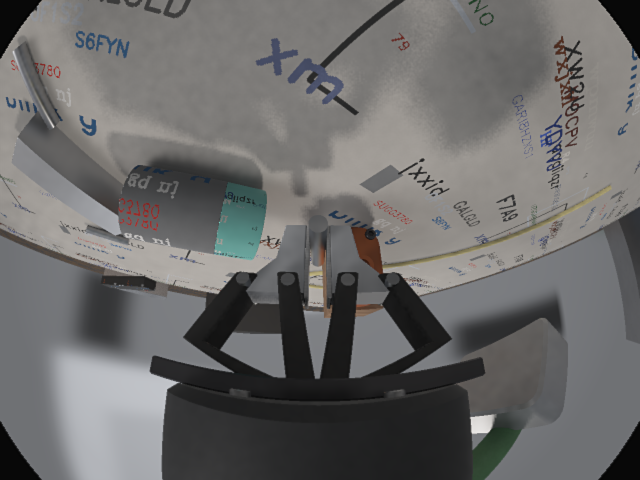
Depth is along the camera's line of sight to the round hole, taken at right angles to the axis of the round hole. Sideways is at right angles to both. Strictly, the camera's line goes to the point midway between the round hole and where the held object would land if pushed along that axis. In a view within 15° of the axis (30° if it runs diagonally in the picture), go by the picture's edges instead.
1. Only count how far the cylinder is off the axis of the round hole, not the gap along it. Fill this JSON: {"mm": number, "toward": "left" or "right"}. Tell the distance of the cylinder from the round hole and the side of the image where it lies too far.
{"mm": 21.9, "toward": "left"}
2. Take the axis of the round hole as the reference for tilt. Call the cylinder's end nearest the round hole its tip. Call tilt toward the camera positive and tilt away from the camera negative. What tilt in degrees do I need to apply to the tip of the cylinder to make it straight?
+5°
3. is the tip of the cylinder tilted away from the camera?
yes
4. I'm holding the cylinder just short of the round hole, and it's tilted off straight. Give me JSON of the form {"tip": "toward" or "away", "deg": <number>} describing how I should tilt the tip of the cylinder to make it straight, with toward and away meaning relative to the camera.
{"tip": "toward", "deg": 5}
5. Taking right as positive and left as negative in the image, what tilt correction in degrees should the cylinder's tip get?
-2°
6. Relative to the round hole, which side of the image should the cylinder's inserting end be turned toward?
Left
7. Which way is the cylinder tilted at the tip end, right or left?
Right
